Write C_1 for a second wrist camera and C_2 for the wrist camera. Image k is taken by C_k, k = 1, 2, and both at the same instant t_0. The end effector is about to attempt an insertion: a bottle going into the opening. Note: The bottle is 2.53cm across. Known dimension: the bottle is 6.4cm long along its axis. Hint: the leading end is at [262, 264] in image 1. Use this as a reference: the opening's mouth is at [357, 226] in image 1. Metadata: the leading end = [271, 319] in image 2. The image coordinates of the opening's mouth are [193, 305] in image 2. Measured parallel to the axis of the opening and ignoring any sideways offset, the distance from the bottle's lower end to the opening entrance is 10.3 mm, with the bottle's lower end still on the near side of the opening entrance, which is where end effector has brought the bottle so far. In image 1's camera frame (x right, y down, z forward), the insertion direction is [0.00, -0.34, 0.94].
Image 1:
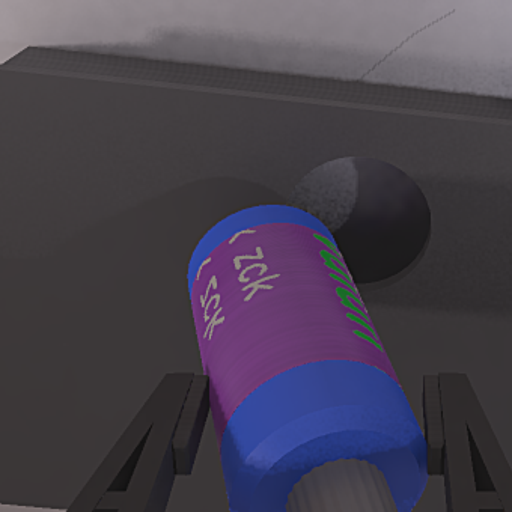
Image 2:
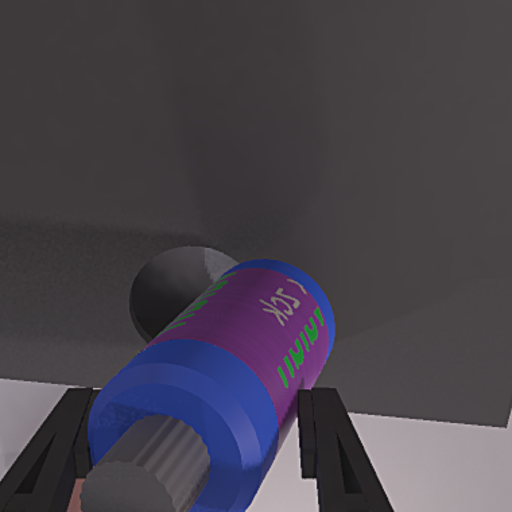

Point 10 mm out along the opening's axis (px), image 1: [356, 250]
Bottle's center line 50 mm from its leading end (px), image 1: [332, 484]
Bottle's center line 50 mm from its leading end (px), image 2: [172, 450]
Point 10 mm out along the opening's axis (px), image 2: [189, 330]
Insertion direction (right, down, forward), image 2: [0.00, -0.34, 0.94]
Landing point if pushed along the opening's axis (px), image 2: [271, 294]
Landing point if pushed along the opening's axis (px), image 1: [269, 238]
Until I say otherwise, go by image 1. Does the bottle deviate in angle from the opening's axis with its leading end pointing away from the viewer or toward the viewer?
Toward
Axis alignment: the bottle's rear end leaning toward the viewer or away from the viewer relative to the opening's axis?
Away
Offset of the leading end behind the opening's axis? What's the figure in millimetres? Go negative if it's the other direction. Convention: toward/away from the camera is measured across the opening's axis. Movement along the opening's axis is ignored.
+5.1
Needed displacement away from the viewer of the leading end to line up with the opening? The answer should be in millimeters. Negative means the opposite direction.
-5.1
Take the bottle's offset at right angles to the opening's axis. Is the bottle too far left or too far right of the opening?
left
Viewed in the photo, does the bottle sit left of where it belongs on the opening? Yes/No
Yes
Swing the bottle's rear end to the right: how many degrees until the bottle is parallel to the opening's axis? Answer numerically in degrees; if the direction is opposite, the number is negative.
-17
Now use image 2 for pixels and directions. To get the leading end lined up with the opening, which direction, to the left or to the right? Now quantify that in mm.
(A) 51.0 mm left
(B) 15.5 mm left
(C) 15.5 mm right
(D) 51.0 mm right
B
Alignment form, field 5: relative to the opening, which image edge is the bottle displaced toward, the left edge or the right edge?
Right edge
